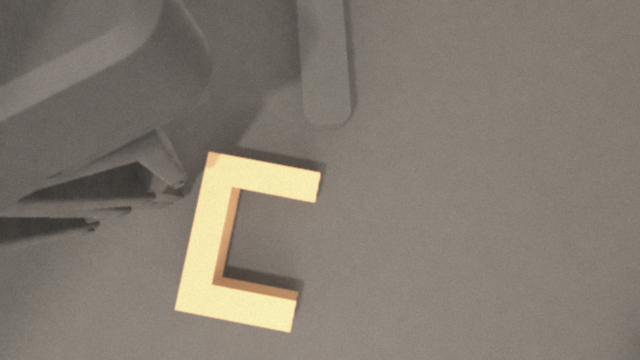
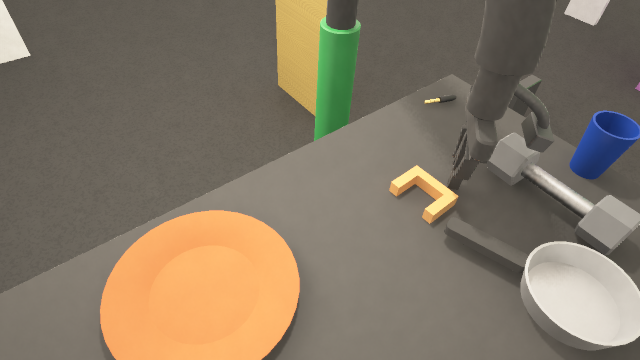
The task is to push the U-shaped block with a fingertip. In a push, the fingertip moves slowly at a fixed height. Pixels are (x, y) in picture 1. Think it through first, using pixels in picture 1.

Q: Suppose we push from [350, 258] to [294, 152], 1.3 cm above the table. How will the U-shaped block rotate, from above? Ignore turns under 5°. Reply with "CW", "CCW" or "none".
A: Center of mass: [240, 236]
Looking along the push, its line passes 4.4 cm right of the center of mass.
Pushing on the right turns it counterclockwise.
Answer: CCW
